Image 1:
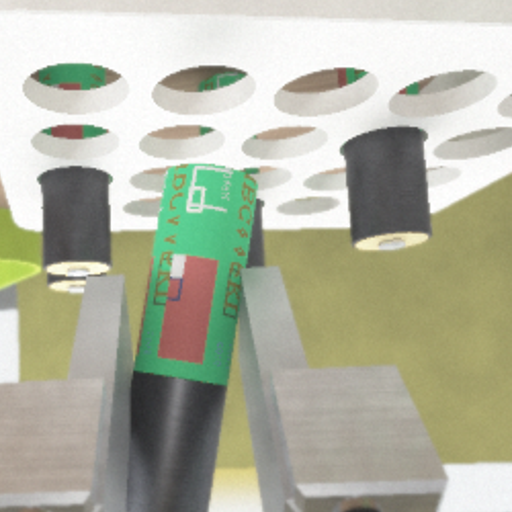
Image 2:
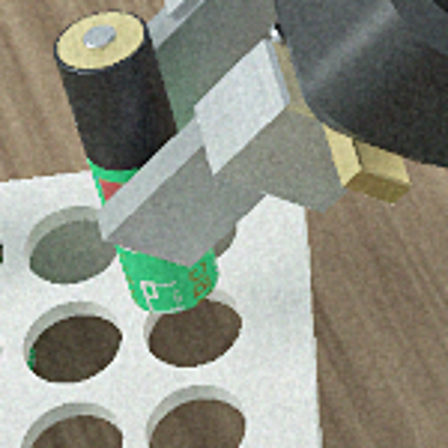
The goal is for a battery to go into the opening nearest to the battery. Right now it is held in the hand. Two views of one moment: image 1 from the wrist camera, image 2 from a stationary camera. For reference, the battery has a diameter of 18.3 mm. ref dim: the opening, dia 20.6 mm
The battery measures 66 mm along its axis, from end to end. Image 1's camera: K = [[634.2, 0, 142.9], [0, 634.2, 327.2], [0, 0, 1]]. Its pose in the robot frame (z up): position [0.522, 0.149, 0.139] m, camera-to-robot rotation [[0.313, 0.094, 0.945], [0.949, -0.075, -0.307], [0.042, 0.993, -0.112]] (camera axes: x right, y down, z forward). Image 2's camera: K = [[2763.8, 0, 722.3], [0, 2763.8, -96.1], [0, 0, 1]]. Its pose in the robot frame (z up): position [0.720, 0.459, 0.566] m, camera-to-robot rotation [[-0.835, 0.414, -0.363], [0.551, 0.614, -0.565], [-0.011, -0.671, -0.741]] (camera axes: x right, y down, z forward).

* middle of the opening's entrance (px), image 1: x=203, y=92
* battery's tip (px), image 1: x=211, y=178
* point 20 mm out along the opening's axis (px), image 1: x=208, y=190
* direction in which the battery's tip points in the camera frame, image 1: [0.16, -0.98, 0.07]
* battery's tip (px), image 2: x=175, y=282
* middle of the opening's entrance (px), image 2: x=192, y=325
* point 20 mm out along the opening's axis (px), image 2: x=177, y=271
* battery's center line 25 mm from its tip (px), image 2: x=147, y=193
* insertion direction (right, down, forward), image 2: [0.01, 0.67, 0.74]
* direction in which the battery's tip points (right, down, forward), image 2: [0.10, 0.79, 0.60]
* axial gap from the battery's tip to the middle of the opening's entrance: 17.3 mm
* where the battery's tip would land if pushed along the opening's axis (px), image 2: x=188, y=330
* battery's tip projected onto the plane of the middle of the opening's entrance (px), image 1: x=206, y=94
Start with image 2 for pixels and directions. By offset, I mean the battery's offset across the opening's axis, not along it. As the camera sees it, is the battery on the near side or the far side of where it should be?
the near side
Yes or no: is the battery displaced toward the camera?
Yes
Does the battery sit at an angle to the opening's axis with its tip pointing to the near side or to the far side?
near side
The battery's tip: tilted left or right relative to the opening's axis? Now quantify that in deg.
right, 1 deg
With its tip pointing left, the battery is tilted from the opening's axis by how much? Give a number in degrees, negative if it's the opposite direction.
-1
